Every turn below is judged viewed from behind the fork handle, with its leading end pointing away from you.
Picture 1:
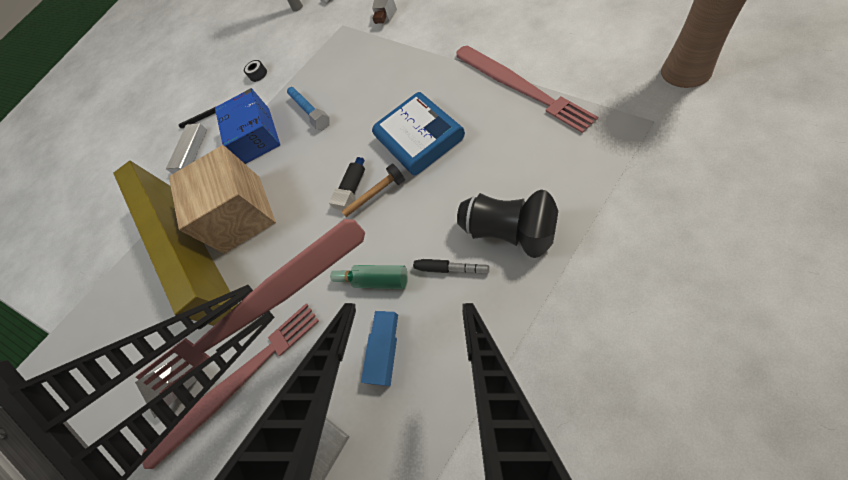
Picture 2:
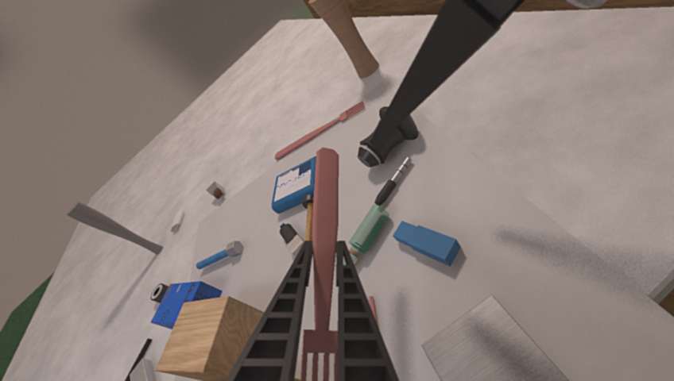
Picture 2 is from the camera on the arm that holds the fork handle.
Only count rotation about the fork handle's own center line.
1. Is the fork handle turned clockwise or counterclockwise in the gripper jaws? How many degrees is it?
clockwise, 17°
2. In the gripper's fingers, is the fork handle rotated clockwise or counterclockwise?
clockwise
